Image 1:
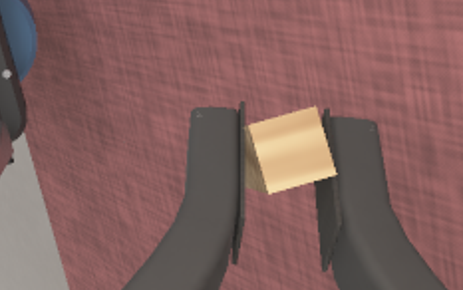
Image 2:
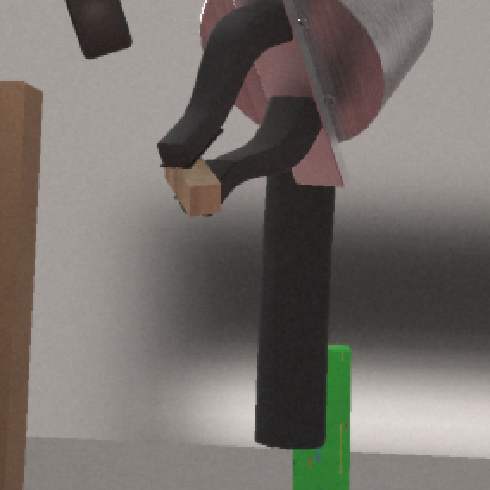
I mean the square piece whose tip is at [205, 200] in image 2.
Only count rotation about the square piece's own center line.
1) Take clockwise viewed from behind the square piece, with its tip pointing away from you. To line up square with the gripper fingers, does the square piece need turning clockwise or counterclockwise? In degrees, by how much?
clockwise, 20°
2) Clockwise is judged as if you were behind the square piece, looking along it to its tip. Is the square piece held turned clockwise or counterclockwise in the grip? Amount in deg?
counterclockwise, 20°
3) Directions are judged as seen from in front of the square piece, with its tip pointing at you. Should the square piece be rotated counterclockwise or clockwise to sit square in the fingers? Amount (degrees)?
counterclockwise, 20°
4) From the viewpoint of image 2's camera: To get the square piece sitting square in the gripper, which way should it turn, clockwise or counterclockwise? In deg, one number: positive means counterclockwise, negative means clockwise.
+20
